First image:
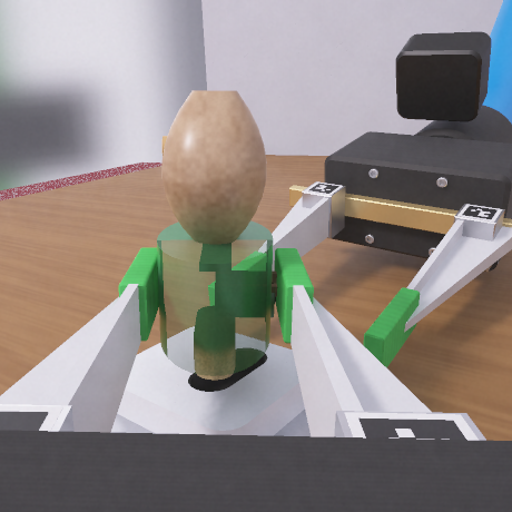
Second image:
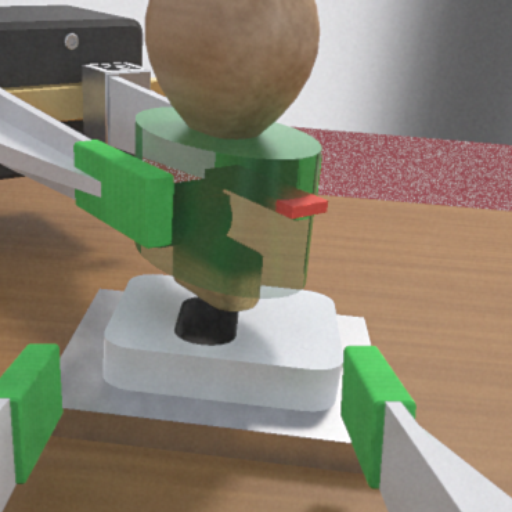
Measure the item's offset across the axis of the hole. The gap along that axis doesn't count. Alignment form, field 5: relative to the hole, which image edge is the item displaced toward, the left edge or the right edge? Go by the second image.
Right edge
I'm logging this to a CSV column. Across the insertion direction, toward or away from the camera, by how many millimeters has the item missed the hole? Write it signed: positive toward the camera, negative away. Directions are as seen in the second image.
-5
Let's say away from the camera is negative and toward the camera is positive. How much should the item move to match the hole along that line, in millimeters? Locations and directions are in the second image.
+5 mm
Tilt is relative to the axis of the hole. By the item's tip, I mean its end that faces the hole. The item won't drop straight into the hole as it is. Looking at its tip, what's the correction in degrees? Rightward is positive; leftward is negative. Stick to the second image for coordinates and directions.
-2°
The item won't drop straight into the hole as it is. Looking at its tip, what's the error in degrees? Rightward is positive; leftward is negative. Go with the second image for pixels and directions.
+2°
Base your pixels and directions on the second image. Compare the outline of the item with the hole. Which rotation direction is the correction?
Clockwise
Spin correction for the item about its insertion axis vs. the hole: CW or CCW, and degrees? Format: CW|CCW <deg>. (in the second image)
CW 39
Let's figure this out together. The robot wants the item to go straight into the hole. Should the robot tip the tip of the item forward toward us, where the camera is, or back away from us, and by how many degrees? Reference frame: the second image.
Forward toward us, 3 degrees.
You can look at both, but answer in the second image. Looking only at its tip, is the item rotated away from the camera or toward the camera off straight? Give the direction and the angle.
Away from the camera, 3°
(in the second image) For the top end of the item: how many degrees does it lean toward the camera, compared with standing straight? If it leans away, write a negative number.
+3°
